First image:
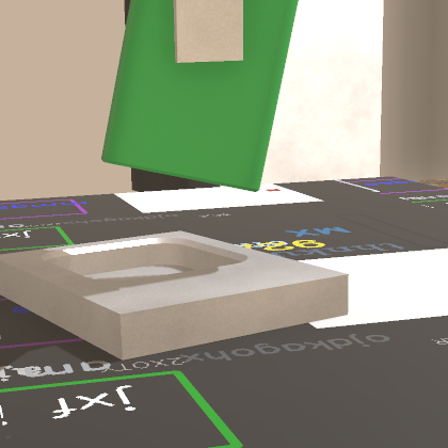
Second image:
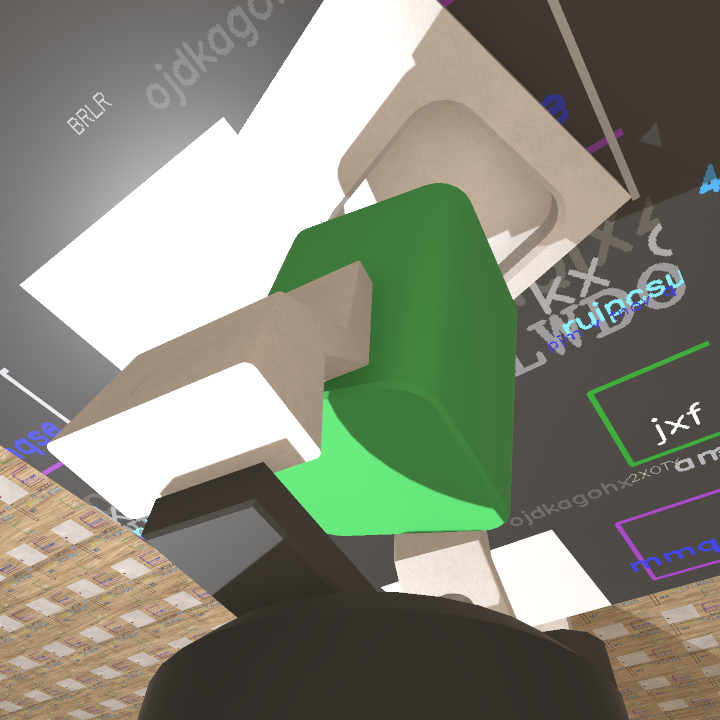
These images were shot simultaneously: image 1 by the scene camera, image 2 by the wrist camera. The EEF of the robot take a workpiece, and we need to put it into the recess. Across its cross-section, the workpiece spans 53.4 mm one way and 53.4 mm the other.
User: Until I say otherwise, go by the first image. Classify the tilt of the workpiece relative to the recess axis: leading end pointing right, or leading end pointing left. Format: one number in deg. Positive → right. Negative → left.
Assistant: -13
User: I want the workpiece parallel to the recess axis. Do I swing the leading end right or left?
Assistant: right
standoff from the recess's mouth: 29.2 mm
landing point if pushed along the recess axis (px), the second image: (404, 236)
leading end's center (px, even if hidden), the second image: (406, 280)
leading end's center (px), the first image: (176, 176)
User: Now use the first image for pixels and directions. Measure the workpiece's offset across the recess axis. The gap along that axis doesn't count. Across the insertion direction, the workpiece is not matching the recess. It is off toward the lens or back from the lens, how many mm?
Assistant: Toward the lens, 1.4 mm.
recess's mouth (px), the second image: (443, 227)
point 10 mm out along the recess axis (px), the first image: (141, 229)
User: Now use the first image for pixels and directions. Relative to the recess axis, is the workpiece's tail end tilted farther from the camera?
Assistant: yes
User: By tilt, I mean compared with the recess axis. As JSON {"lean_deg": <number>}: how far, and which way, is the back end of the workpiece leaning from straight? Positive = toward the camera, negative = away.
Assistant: {"lean_deg": -6}
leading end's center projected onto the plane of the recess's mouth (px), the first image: (178, 256)
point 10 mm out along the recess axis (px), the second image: (445, 240)
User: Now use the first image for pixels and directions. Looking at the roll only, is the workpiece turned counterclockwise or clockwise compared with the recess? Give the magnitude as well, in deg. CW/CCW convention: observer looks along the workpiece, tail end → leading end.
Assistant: 24° clockwise
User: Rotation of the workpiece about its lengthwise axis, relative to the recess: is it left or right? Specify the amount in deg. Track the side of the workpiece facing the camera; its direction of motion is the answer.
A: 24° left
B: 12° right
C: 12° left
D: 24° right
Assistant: A
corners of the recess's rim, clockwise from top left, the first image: (36, 254), (170, 236), (254, 259), (106, 282)
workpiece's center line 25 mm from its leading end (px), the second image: (391, 341)
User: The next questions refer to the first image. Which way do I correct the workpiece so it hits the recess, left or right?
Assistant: left
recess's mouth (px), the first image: (142, 256)
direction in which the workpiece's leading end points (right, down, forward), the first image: [-0.19, 0.97, 0.12]
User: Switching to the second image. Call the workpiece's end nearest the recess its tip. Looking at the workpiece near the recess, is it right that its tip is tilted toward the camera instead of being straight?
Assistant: Yes
